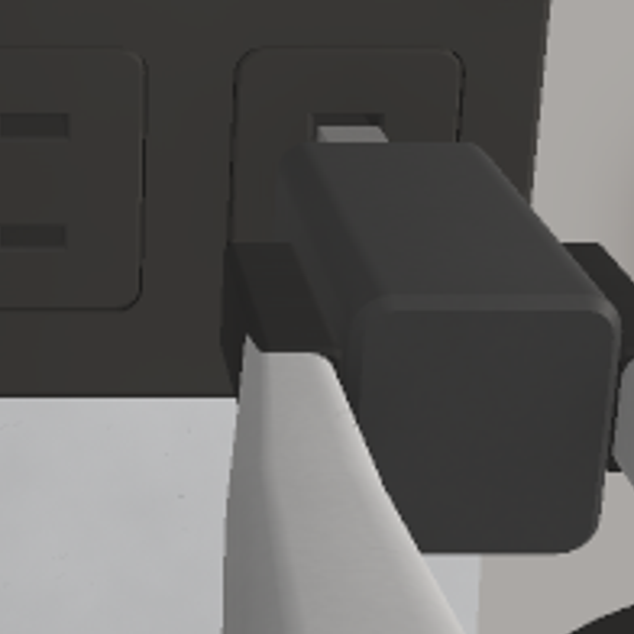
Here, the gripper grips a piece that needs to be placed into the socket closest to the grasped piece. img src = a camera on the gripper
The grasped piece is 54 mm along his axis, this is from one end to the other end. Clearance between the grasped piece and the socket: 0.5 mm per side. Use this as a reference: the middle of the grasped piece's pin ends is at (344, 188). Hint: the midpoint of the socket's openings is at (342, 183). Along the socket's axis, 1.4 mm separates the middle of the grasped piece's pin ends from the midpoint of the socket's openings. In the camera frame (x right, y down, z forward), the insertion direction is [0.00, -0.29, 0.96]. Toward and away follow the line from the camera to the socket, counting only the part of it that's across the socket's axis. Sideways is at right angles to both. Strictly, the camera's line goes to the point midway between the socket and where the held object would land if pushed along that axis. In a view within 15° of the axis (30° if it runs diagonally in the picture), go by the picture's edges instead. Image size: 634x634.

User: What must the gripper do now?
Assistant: It's lined up and straight, so push it straight in.
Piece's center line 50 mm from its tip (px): (466, 408)
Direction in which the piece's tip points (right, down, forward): [0.00, -0.29, 0.96]
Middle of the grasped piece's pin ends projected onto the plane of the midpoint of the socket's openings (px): (342, 184)
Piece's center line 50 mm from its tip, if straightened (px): (465, 408)
